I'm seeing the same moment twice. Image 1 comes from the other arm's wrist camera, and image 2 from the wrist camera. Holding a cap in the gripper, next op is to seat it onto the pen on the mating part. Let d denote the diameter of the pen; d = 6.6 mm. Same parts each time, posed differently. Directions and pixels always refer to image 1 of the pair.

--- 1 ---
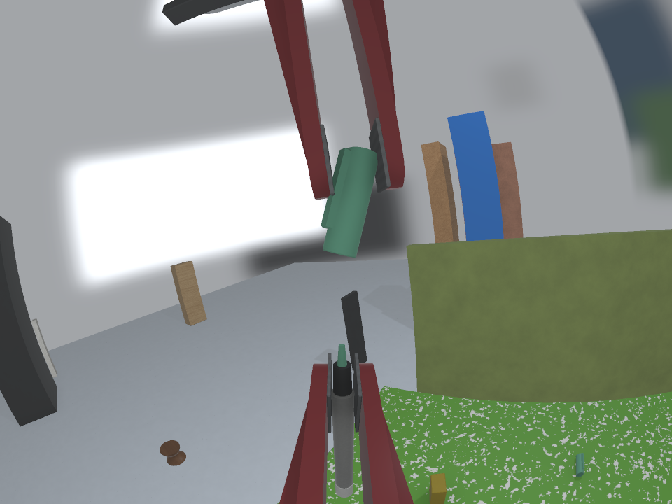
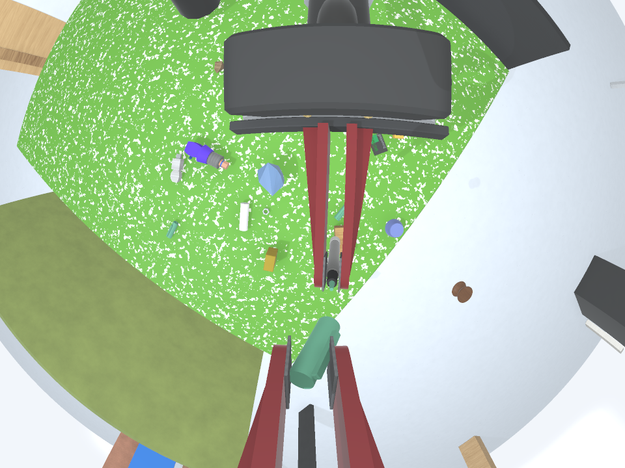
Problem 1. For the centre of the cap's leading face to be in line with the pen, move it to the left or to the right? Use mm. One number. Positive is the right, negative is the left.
+0.2
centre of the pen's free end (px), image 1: (341, 345)
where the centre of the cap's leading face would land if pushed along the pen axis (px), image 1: (341, 342)
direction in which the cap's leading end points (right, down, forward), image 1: [-0.23, 0.97, 0.02]

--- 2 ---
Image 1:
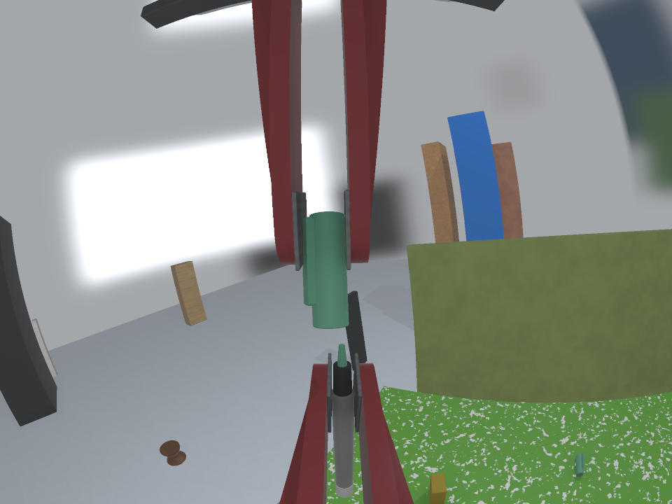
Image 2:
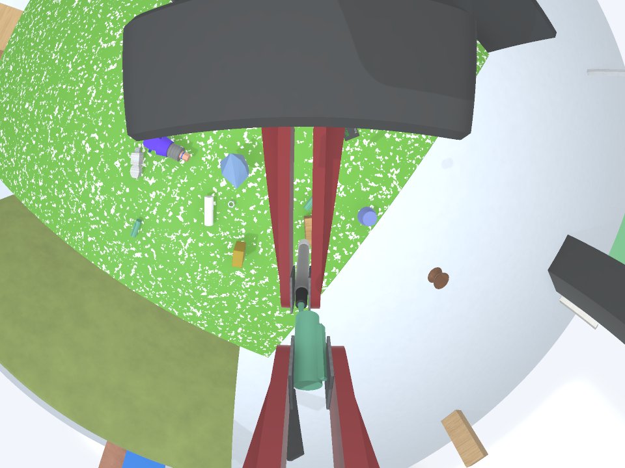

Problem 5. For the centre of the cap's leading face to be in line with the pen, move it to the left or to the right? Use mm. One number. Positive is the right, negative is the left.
+3.2
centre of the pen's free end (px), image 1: (341, 345)
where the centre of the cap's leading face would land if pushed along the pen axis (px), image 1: (331, 353)
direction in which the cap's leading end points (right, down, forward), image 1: [0.04, 0.99, -0.10]

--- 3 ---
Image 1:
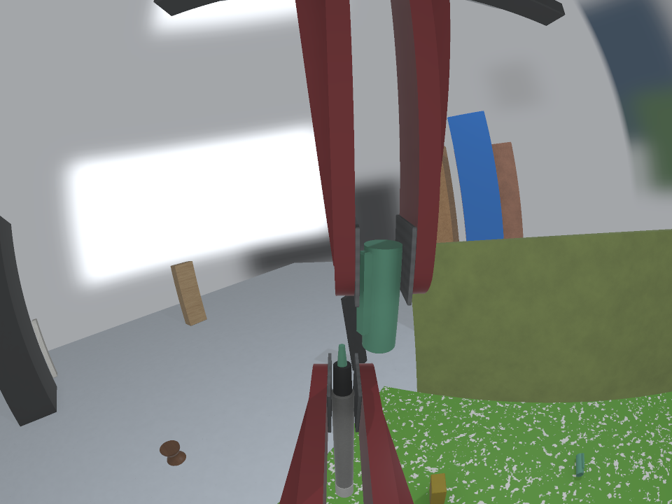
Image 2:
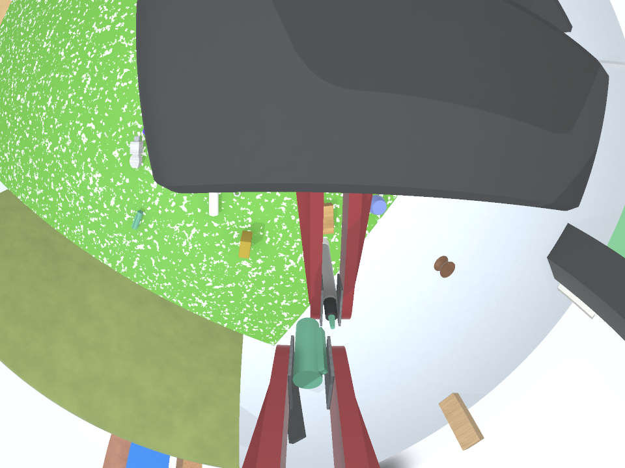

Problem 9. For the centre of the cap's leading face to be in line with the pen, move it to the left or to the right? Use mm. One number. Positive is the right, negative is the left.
-11.6
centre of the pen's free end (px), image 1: (341, 345)
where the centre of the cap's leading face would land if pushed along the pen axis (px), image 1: (378, 346)
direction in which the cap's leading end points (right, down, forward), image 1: [0.02, 0.96, 0.28]

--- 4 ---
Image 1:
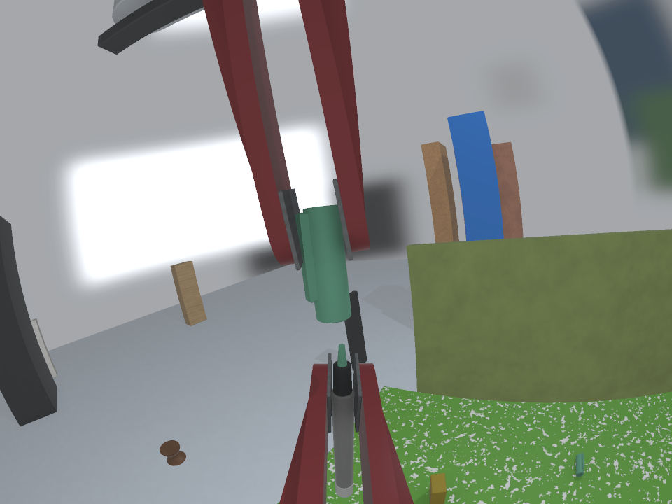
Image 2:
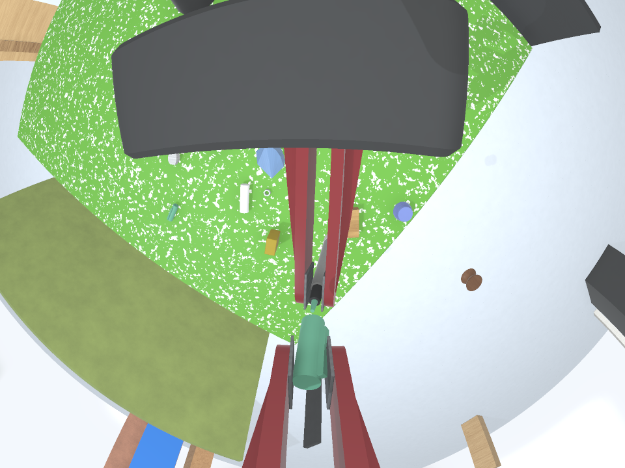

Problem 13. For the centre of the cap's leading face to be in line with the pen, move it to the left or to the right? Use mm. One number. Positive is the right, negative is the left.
+2.1
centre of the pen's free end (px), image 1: (341, 345)
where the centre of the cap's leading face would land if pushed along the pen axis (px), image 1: (335, 349)
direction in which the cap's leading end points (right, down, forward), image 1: [0.11, 0.99, 0.13]
